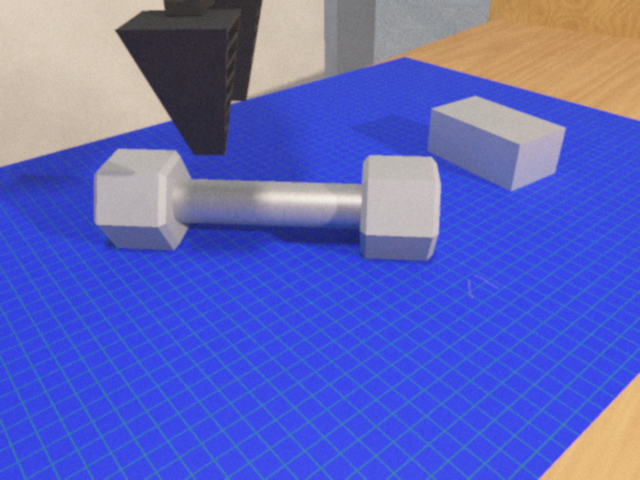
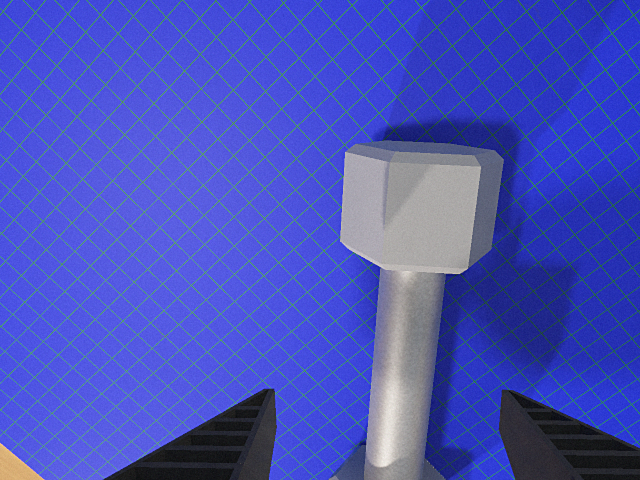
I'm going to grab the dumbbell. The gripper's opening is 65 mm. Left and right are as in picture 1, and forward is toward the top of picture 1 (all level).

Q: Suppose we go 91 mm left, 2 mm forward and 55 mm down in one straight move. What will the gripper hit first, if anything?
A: The dumbbell
